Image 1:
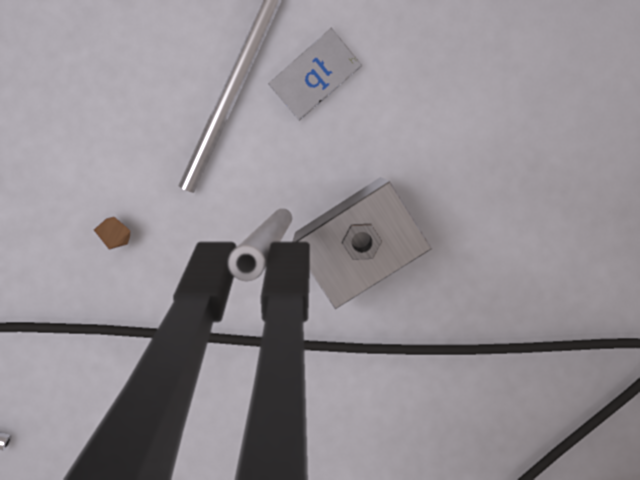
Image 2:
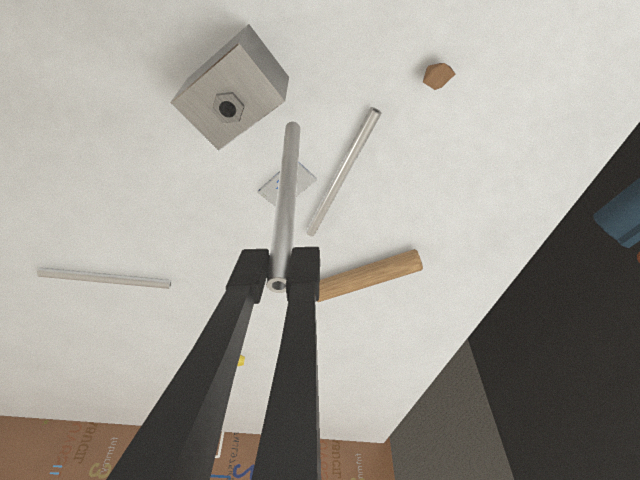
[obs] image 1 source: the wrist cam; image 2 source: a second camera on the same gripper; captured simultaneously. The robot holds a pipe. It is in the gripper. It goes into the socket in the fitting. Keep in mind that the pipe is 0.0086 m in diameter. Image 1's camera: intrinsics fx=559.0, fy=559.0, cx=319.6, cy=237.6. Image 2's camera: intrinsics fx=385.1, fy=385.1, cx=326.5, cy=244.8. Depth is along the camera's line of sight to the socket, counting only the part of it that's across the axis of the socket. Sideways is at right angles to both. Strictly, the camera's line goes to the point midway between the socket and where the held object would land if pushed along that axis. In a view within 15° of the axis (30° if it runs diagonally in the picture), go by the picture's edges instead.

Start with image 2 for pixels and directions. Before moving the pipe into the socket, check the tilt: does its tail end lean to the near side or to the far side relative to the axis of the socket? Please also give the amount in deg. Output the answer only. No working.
far side, 1°
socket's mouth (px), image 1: (362, 242)
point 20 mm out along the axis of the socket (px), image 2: (220, 125)
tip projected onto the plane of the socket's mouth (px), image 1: (283, 217)
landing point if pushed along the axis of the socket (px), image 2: (293, 125)
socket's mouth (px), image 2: (227, 109)
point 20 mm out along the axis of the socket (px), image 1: (365, 250)
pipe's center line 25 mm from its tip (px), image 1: (277, 223)
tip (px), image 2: (292, 128)
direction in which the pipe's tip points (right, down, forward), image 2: [-0.02, -0.69, 0.72]
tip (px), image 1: (282, 218)
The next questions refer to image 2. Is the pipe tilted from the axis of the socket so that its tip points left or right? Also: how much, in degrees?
left, 1°
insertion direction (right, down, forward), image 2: [-0.01, -0.67, 0.74]
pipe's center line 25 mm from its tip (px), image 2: (290, 151)
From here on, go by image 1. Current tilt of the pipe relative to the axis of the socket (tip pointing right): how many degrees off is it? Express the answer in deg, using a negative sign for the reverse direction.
0
